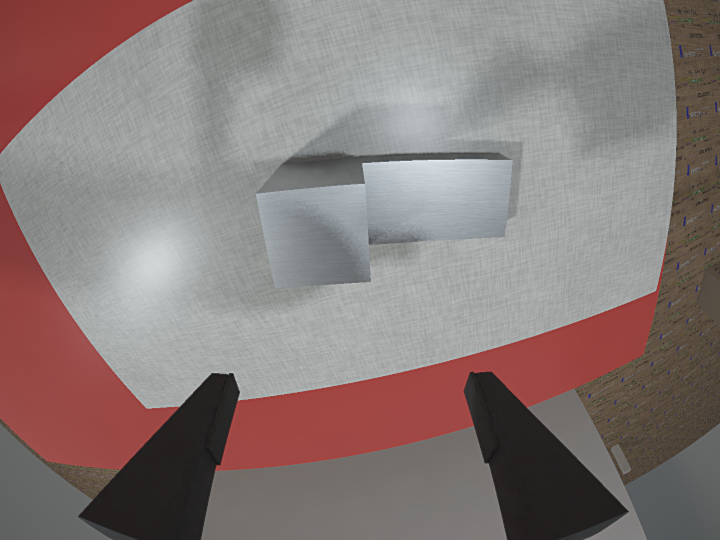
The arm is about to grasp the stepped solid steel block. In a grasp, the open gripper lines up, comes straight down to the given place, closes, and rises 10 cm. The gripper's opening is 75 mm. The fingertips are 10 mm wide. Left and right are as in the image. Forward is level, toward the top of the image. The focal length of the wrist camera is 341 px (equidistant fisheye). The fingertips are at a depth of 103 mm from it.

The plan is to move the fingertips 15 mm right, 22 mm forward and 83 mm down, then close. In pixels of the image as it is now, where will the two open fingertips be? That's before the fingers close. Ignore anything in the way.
(304, 219) and (456, 220)

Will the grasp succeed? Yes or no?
No
